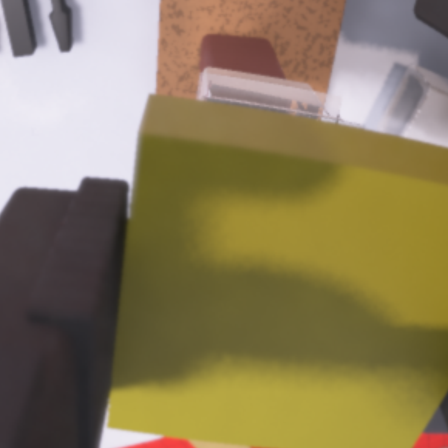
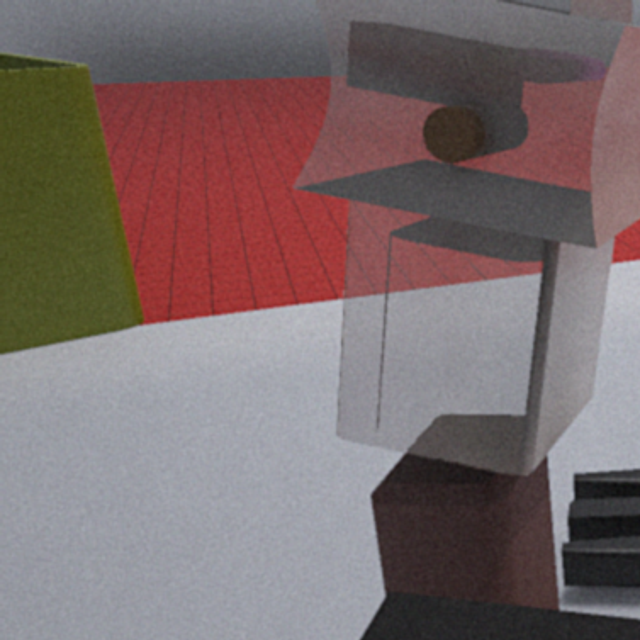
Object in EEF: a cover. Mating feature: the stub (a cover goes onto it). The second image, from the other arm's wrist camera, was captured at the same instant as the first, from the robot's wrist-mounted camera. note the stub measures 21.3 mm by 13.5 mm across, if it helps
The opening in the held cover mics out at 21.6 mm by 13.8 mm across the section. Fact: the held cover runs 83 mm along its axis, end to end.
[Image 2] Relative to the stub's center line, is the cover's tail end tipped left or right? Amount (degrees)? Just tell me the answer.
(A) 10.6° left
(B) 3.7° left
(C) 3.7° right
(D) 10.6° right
D

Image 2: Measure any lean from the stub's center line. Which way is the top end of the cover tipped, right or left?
It's tipped right.

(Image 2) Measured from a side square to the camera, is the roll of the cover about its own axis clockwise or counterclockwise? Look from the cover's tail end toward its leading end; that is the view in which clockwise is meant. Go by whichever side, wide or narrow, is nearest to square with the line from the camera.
clockwise

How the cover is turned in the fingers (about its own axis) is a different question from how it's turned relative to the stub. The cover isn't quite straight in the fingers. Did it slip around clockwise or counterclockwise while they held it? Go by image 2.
It slipped around clockwise, 3.0 degrees.

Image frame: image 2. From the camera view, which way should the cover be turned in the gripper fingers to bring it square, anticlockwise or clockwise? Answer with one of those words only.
anticlockwise

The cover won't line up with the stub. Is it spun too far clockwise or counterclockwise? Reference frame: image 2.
It's spun 3.4° too far clockwise.

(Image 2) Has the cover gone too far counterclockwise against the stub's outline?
No

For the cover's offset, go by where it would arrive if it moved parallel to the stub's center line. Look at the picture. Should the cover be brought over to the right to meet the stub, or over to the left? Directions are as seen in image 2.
left

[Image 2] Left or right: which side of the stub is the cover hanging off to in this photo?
right
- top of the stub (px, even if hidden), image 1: [249, 110]
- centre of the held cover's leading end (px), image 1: [252, 110]
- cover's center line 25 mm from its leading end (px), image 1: [263, 148]
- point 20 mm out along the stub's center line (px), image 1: [260, 153]
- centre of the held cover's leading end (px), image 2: [477, 415]
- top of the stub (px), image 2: [462, 446]
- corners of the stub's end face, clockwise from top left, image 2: [439, 413], [532, 414], [489, 484], [381, 482]
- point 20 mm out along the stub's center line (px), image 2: [440, 253]
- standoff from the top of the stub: 3.4 mm
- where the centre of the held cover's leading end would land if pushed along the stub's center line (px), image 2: [480, 446]
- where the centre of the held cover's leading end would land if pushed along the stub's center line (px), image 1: [250, 104]

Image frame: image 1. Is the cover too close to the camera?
Yes.

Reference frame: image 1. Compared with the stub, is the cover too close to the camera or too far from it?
Too close

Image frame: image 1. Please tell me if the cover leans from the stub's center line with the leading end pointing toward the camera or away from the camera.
away

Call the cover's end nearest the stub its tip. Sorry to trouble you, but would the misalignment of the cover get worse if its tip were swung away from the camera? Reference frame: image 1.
Yes
